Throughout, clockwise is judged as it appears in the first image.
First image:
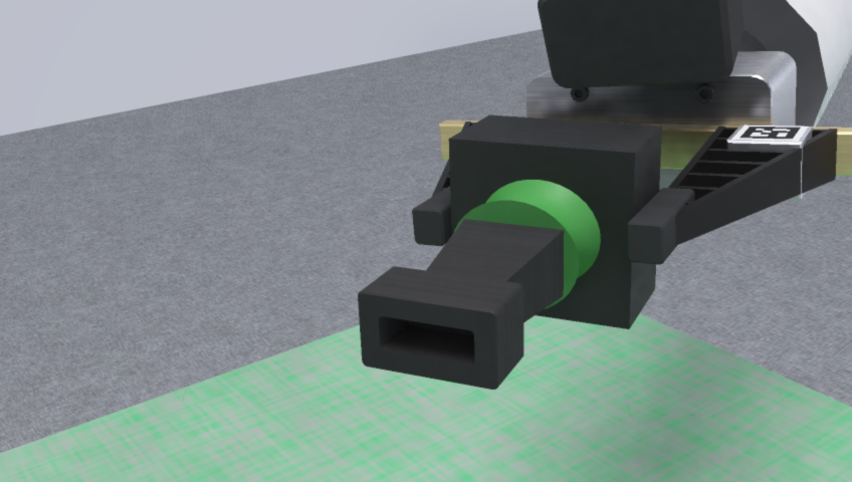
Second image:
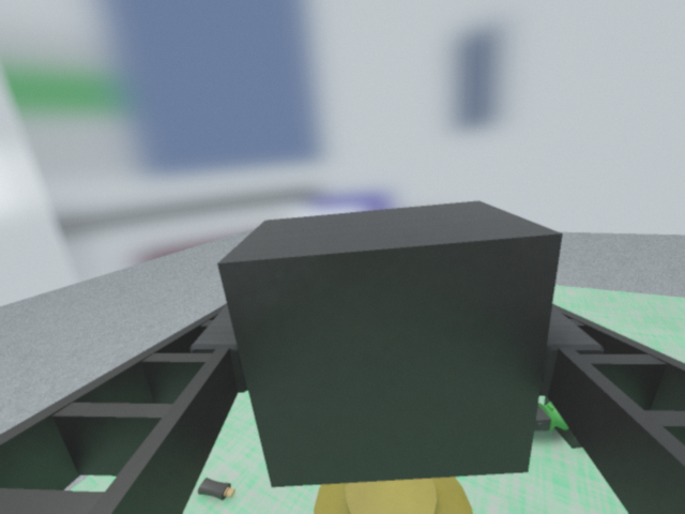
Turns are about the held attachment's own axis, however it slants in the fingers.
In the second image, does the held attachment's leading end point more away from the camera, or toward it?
Away
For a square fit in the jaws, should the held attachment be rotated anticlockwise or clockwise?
Anticlockwise
